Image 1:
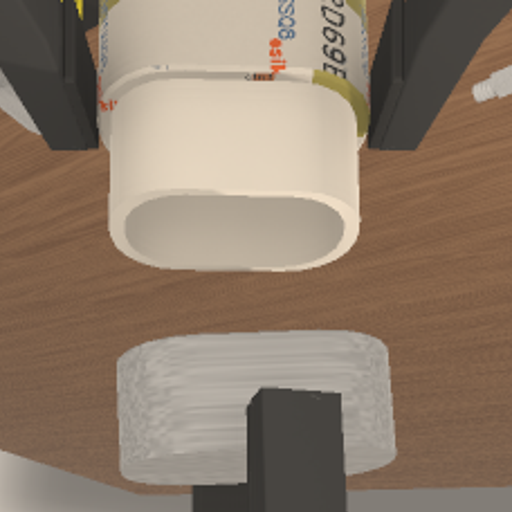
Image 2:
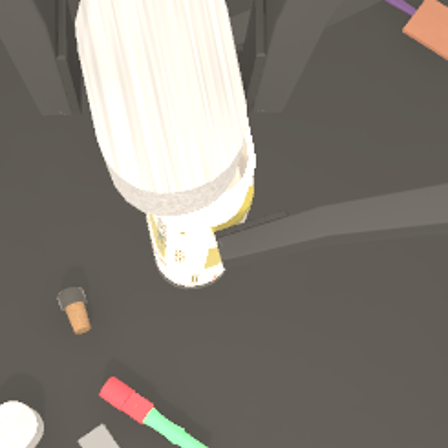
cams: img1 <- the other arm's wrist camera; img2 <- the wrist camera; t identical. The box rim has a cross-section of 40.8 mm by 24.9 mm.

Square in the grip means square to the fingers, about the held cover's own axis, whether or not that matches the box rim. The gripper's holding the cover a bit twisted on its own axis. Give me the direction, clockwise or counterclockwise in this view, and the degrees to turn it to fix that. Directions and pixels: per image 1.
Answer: Clockwise, 11°
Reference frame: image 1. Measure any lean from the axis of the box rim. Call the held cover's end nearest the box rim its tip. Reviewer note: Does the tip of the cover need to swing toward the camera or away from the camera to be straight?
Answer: The tip needs to swing 3° away from the camera.
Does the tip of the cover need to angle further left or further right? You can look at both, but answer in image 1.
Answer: Further right
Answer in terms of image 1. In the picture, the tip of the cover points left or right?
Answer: left
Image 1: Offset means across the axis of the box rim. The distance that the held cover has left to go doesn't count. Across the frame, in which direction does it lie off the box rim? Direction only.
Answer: right
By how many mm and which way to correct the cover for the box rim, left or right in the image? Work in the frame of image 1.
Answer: 2.7 mm left
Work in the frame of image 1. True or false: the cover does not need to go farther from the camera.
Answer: True
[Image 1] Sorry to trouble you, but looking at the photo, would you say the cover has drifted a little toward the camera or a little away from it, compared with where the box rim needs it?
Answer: away
